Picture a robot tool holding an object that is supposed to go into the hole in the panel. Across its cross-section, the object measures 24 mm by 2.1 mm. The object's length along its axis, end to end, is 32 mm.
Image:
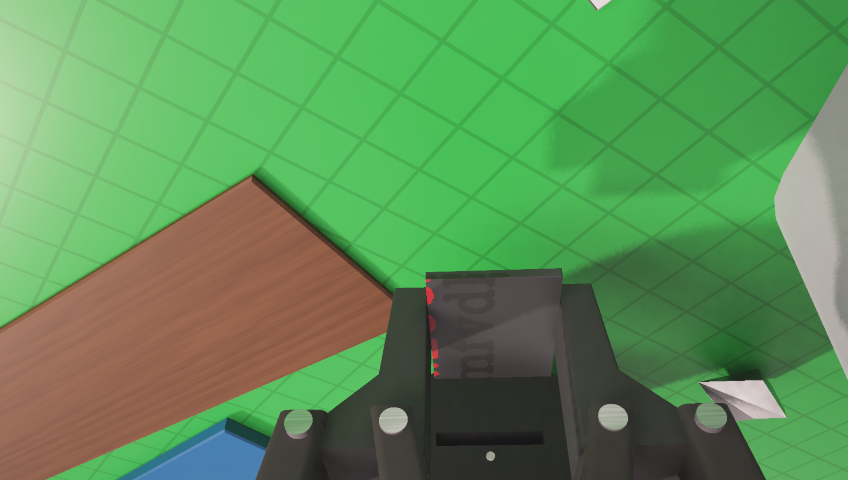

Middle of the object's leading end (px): (492, 373)
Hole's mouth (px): (489, 438)
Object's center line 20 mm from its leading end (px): (493, 315)
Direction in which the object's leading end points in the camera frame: [0.06, 0.68, 0.73]
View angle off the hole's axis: 28 degrees
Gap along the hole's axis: 27.2 mm
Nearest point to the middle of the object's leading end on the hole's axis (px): (491, 374)
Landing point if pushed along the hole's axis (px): (490, 438)

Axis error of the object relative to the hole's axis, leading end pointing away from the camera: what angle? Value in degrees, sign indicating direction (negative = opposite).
0

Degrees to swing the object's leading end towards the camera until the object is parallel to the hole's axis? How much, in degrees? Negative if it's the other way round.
0

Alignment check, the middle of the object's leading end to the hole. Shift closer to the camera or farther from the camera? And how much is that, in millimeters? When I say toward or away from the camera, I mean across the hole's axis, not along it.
0.1 mm closer
